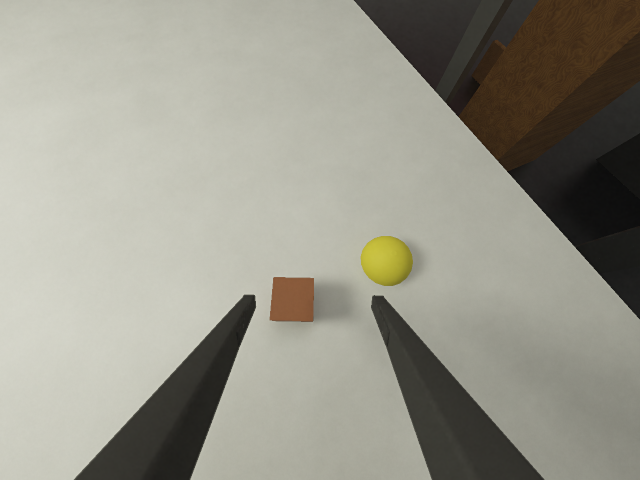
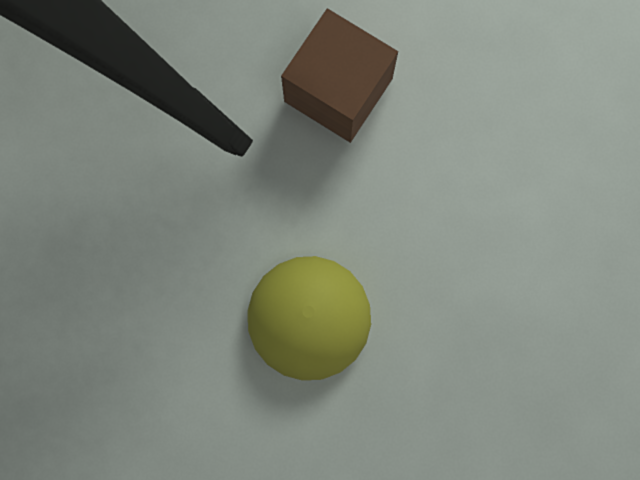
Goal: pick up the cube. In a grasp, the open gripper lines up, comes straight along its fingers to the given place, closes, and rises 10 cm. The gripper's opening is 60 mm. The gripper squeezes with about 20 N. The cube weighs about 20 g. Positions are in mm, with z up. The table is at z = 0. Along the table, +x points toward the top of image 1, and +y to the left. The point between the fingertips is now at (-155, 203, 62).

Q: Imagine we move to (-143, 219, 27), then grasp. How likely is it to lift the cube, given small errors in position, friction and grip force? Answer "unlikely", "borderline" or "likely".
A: borderline

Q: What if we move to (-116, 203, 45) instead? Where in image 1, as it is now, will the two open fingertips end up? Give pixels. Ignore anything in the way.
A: (268, 241) and (360, 242)

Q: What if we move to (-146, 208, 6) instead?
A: (267, 297) and (346, 297)

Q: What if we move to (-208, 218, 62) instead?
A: (209, 428) and (348, 427)
